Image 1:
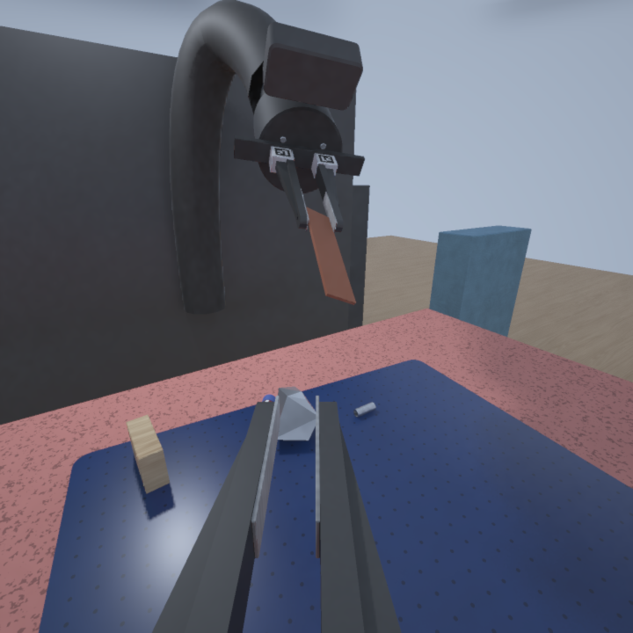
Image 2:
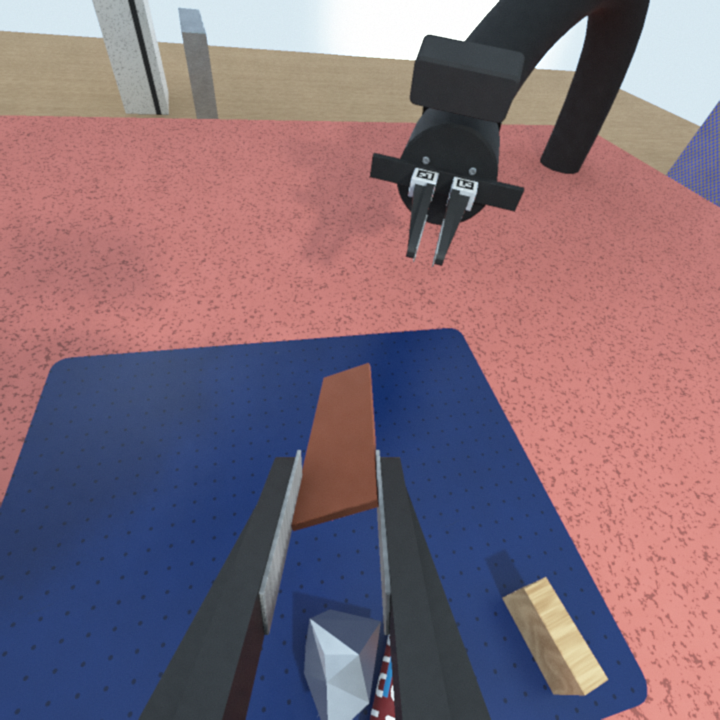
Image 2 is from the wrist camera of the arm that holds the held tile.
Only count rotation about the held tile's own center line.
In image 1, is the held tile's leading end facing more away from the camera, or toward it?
Toward
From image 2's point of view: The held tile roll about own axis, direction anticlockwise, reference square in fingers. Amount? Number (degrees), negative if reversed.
20
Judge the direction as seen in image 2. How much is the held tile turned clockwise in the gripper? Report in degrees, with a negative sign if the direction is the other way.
-20
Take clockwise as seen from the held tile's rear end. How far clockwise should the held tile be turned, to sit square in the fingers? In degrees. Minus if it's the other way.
20
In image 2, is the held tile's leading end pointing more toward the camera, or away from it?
Away
